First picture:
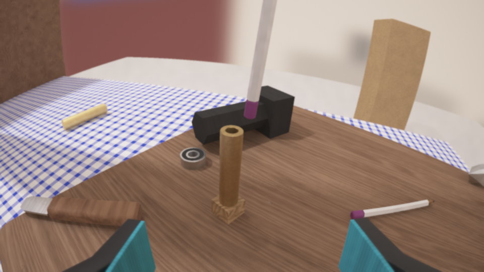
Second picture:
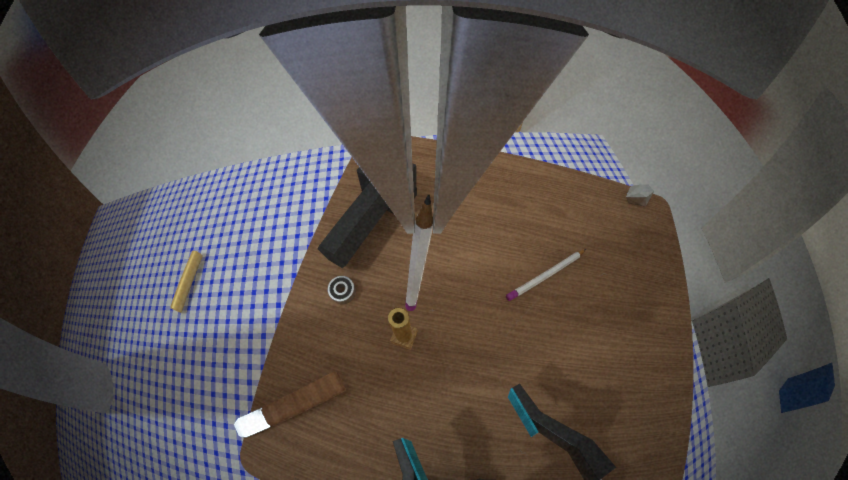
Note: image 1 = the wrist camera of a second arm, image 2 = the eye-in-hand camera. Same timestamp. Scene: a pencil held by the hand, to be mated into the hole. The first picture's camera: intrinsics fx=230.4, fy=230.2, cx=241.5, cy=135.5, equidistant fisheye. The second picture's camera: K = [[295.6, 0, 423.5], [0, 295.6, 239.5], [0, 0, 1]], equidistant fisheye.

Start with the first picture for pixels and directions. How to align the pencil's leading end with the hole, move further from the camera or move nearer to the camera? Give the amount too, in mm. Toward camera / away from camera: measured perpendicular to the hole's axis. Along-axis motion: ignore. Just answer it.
Nearer, 1.9 mm
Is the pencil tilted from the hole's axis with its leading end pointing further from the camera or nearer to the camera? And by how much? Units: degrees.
Further, 2°
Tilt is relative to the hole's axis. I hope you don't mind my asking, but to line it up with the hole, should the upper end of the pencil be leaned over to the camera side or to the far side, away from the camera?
Far side
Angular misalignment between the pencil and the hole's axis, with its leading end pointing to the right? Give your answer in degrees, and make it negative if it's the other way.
-4
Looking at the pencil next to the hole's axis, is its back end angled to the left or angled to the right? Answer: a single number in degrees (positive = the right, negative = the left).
+4
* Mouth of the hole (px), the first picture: [231, 130]
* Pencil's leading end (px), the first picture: [249, 117]
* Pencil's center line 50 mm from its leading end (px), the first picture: [264, 34]
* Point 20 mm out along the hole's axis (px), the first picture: [233, 99]
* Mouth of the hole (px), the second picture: [398, 317]
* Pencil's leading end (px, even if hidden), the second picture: [410, 306]
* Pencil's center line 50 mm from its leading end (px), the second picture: [415, 277]
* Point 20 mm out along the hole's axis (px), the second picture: [395, 309]
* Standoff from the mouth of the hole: 8.7 mm
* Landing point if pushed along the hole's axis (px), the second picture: [411, 309]
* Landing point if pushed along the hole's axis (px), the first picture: [248, 129]
